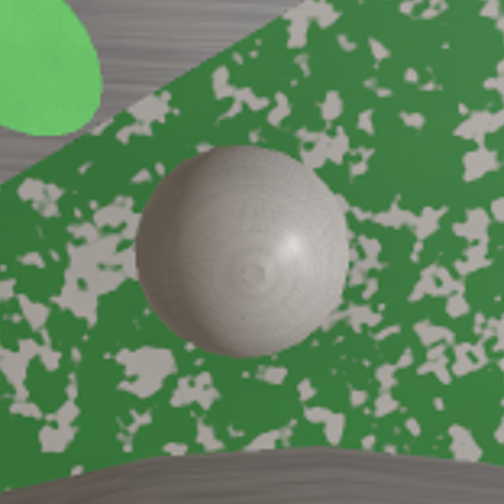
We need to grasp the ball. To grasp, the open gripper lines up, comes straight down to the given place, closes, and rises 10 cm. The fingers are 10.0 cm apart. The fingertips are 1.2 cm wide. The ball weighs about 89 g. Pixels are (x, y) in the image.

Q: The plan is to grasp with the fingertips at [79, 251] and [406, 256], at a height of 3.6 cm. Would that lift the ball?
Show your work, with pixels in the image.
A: Way in: clear.
The fingers overlap it by 2.9 cm from their tips.
Width at the pads: 6.5 cm
Once gripped, the pads press on it about 10° from head-on.
Weight: about 89 g
Center of mass: [240, 250], 0.0 cm horizontally from the middle of where it's gripped
The pads can hold that.
Answer: Yes
